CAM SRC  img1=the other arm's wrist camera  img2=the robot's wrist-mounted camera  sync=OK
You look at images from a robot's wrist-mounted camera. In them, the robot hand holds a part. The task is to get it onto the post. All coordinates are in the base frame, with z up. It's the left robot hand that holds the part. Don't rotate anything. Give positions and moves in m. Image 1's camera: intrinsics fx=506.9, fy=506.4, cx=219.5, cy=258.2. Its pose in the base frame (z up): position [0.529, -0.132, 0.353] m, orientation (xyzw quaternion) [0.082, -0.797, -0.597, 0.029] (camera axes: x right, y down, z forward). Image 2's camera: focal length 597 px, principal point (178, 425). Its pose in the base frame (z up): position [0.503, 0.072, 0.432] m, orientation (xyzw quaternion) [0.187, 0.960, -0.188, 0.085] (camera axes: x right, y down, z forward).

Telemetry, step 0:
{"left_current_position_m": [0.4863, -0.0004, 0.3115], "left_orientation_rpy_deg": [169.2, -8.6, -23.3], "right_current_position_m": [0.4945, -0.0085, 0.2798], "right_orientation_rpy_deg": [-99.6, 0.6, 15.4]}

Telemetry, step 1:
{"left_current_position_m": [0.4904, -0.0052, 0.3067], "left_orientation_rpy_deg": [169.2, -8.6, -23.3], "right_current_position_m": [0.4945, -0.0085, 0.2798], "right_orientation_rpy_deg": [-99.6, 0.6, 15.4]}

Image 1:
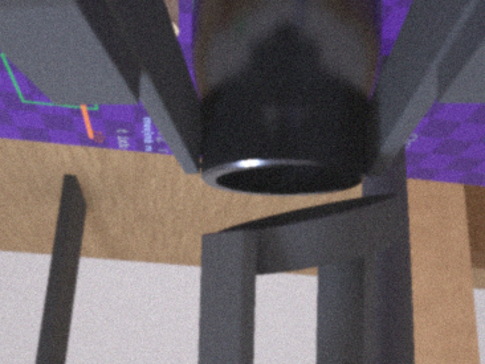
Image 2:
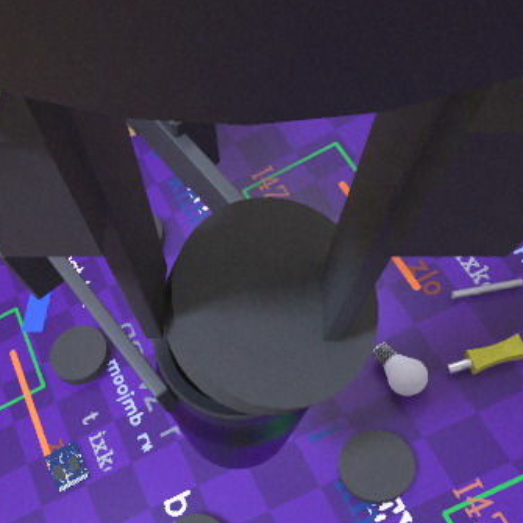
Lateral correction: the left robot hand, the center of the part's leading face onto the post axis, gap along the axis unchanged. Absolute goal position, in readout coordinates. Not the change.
[0.4971, -0.0052, 0.3071]
